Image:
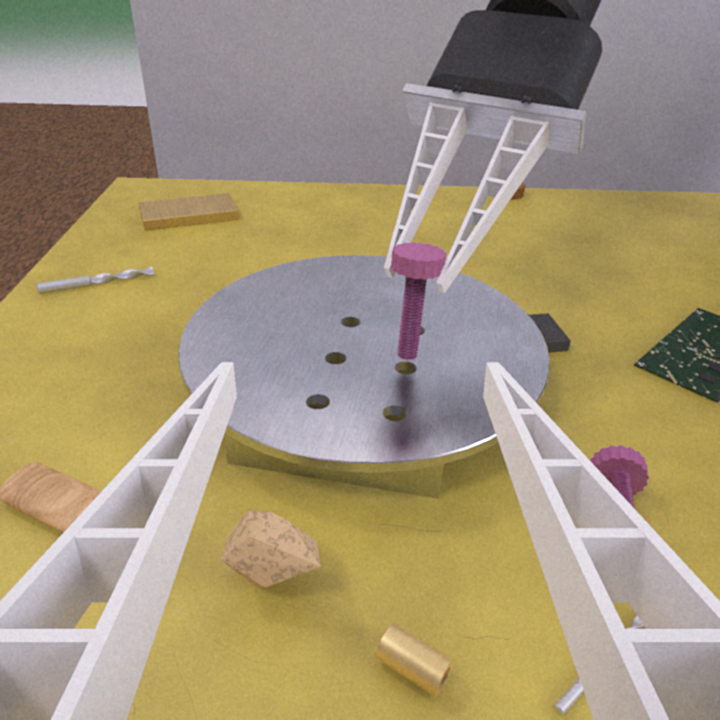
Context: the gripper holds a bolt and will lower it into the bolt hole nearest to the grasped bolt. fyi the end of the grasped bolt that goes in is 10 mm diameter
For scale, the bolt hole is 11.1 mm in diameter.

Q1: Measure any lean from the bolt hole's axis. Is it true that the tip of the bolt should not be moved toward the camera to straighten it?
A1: Yes
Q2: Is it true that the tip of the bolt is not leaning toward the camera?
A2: No
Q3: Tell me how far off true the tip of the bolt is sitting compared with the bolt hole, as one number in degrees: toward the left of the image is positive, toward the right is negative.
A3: 2°
